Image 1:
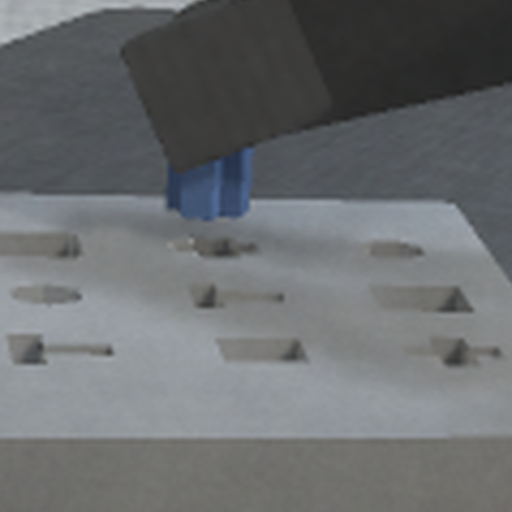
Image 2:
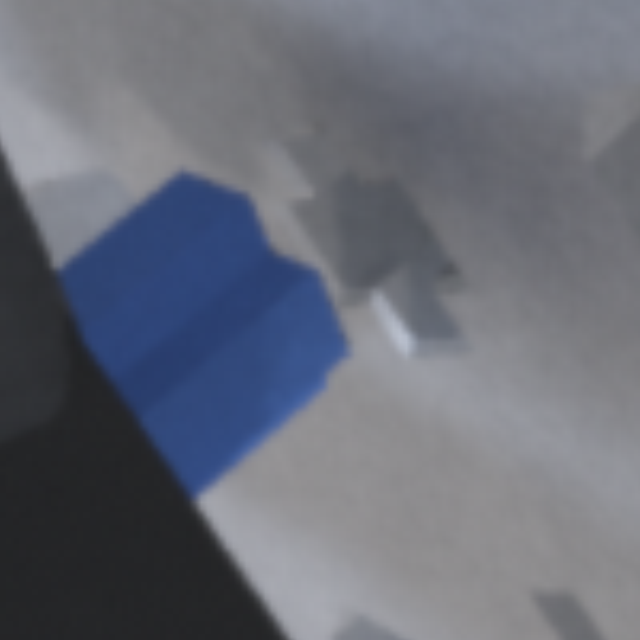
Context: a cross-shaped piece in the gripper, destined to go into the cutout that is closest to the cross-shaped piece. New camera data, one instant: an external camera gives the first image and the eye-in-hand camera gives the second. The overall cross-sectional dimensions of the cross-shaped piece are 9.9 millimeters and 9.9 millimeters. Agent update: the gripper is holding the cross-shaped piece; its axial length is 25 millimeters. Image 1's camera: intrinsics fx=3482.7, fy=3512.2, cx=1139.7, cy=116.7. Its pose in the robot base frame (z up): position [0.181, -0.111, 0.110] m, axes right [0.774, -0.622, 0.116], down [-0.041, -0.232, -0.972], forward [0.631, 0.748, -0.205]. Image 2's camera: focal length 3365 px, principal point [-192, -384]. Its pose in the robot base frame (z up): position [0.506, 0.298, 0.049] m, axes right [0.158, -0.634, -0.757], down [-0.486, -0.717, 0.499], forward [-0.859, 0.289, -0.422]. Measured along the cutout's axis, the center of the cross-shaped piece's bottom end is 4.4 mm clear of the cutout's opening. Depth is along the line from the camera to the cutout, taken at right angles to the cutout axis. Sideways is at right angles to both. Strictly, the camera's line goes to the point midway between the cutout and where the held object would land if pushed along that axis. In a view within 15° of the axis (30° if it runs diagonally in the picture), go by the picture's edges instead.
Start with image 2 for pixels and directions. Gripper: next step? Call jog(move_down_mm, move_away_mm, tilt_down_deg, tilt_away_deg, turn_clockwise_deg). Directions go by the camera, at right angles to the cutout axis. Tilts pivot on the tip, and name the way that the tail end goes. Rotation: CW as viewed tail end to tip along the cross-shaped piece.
jog(1.8, -0.6, 0, 0, -24)
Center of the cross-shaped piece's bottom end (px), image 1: [207, 211]
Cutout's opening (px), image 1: [214, 247]
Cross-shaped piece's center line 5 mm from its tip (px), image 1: [209, 174]
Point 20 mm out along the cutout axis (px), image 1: [224, 98]
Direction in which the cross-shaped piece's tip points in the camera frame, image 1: [-0.12, 0.97, 0.20]
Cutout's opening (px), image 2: [365, 244]
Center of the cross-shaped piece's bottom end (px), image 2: [257, 275]
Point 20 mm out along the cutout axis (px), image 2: [13, 539]
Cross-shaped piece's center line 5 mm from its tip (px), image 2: [171, 346]
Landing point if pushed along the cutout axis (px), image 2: [331, 214]
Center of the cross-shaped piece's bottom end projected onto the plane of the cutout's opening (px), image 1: [205, 243]
